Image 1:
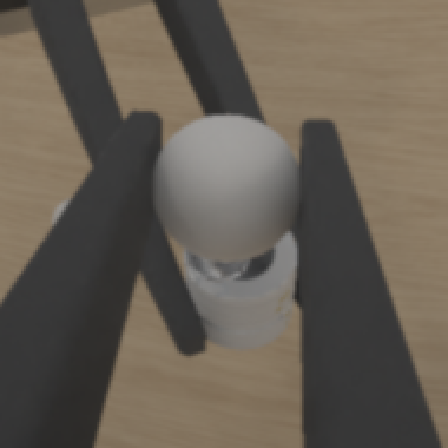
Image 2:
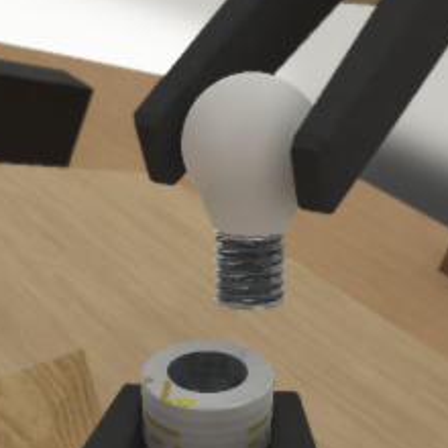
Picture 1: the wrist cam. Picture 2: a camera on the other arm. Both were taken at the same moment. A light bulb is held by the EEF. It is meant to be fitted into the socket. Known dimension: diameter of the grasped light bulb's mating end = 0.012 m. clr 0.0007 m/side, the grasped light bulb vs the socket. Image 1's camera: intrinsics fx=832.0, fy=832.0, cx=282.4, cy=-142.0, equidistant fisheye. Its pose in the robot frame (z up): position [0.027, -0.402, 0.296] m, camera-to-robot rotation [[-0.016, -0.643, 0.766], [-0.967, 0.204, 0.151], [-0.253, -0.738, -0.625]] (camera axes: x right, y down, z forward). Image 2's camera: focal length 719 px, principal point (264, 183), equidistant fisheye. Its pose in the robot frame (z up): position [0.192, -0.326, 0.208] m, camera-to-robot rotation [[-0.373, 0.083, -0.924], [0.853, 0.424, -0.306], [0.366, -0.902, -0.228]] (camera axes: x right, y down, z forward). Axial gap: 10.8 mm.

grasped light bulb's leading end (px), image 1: (217, 252)
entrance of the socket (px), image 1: (240, 251)
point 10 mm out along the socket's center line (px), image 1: (240, 223)
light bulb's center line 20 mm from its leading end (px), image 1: (224, 205)
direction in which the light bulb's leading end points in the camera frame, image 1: [-0.12, 0.76, 0.64]
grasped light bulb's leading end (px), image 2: (249, 301)
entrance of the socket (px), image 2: (207, 371)
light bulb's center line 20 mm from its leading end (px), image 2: (251, 180)
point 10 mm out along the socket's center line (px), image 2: (207, 317)
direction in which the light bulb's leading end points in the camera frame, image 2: [-0.03, 0.99, 0.10]
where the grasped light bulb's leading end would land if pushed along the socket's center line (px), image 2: (247, 357)
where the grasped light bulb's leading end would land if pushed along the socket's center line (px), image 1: (218, 282)
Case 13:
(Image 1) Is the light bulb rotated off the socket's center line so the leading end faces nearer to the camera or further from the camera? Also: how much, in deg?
9.7° further
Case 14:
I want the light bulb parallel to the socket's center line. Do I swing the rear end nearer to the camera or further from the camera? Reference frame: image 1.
further
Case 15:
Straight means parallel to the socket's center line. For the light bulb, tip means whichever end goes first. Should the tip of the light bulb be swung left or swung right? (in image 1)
It should be swung right.
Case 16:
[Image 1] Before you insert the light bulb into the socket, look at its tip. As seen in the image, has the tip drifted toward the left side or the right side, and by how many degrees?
The left side, 4.4 degrees
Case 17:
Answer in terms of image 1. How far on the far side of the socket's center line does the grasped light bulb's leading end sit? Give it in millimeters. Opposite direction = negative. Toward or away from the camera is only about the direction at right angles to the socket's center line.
-7.1
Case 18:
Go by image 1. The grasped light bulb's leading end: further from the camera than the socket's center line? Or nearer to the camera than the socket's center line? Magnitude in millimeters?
7.1 mm nearer
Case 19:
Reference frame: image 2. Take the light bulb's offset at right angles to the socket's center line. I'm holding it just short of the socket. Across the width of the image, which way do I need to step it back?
To the left.
